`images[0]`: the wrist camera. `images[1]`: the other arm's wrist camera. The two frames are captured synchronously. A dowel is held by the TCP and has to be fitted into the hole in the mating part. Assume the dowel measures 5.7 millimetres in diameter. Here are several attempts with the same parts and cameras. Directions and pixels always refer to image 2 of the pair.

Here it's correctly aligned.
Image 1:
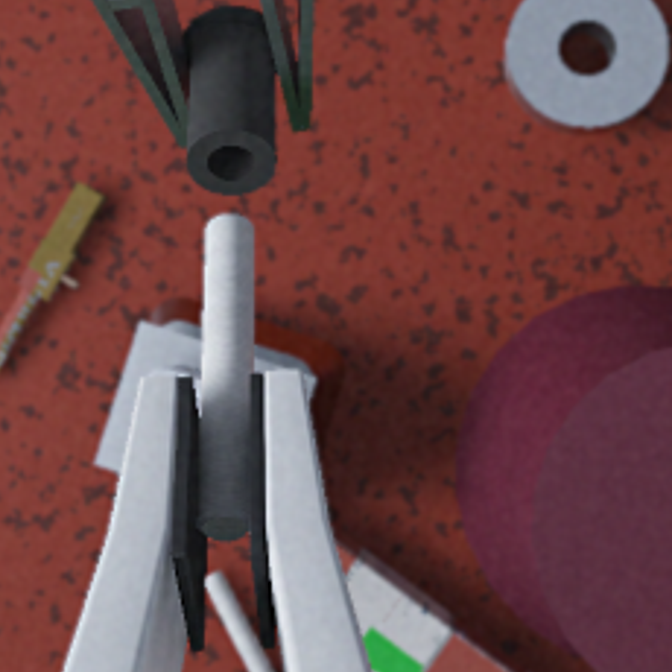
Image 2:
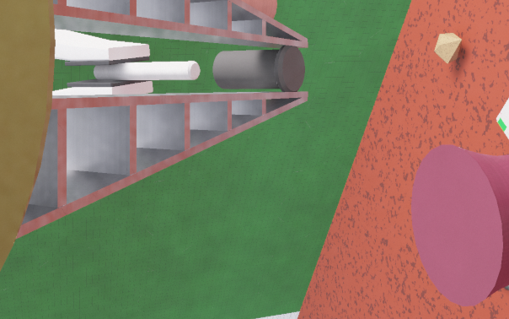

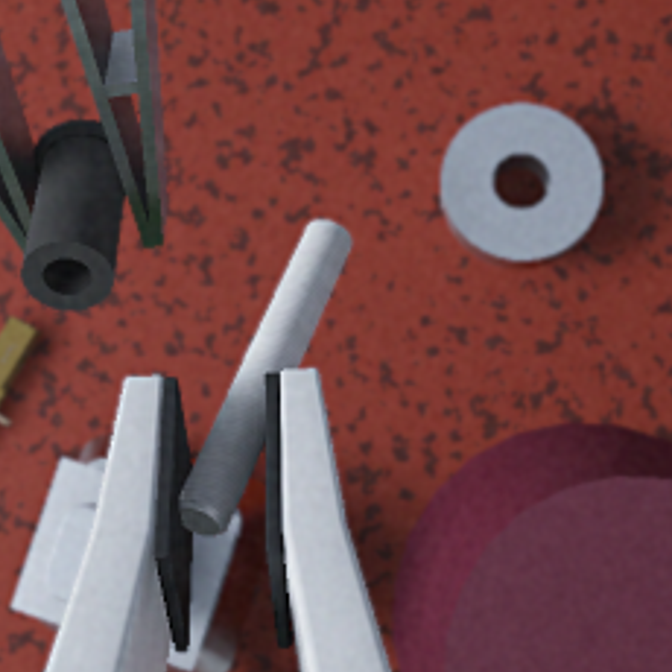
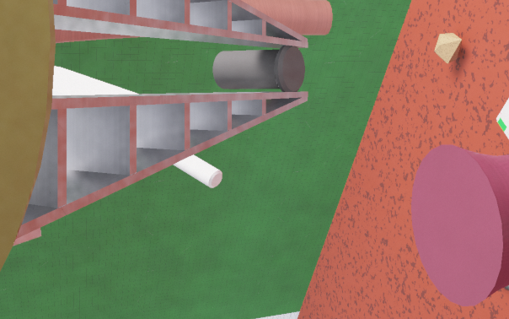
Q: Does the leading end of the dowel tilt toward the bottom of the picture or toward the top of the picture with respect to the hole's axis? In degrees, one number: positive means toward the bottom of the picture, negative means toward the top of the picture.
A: +21
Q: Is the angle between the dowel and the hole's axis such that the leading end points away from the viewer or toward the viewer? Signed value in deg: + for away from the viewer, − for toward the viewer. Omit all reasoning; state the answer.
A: -1
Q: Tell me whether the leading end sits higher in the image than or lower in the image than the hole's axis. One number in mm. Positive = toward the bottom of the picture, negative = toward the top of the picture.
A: +33
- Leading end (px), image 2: (216, 180)
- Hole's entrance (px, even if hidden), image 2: (224, 70)
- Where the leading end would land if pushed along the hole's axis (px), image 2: (220, 180)
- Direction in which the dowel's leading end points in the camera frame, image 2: [0.81, 0.36, -0.47]

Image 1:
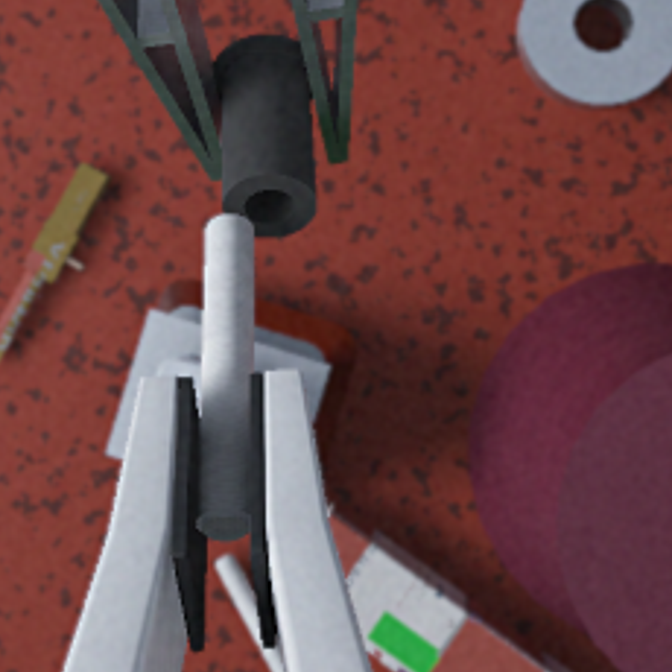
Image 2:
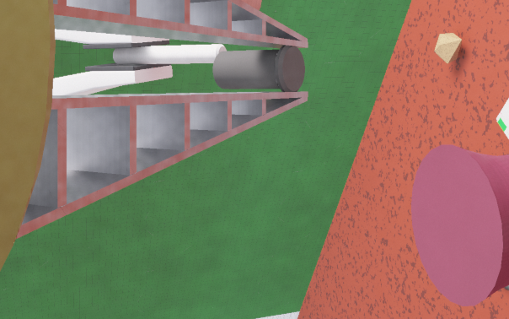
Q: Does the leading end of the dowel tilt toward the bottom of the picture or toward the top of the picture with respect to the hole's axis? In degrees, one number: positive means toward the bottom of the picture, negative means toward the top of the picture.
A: 0
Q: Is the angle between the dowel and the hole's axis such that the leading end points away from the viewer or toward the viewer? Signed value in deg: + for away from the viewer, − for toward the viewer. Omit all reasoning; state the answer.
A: +3
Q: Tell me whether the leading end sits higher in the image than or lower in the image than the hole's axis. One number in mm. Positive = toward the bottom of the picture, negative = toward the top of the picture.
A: -5
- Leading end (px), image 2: (222, 53)
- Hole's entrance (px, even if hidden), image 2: (224, 70)
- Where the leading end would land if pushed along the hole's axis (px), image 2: (226, 53)
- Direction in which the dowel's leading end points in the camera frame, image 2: [0.91, 0.00, -0.41]
